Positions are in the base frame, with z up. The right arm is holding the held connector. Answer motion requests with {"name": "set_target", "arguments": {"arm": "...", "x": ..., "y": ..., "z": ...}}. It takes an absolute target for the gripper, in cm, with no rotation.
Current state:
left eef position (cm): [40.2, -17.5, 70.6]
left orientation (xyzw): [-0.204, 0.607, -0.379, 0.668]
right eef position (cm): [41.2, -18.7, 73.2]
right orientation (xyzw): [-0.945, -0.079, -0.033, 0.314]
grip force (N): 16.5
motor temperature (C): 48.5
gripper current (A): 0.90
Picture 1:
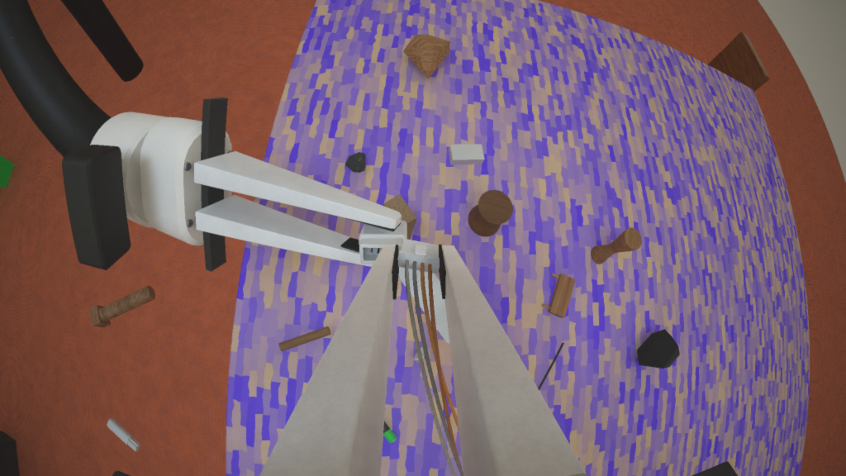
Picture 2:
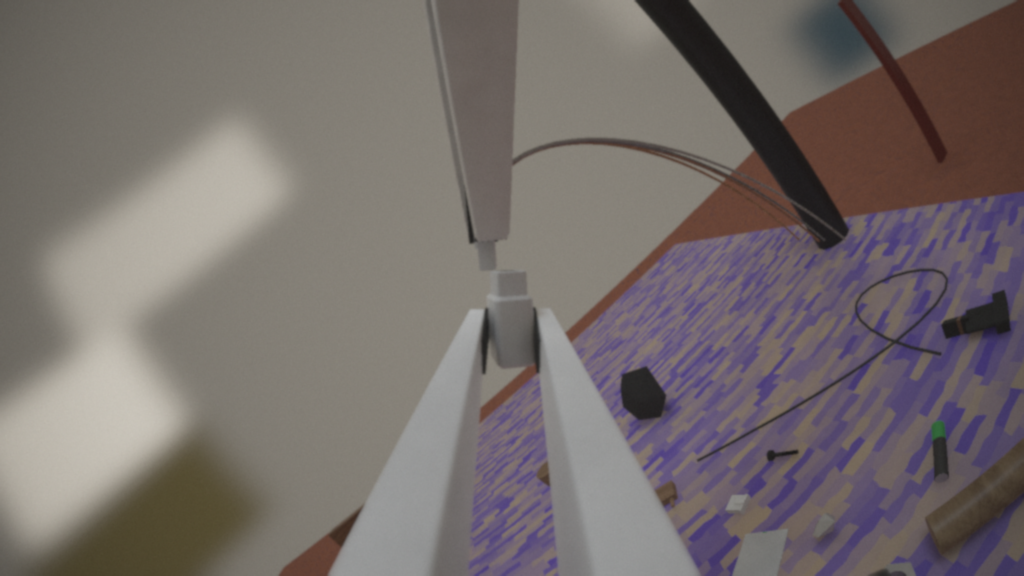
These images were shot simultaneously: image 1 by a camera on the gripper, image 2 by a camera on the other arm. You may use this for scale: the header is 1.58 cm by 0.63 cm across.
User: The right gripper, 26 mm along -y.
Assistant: {"name": "set_target", "arguments": {"arm": "right", "x": 41.2, "y": -21.3, "z": 73.2}}
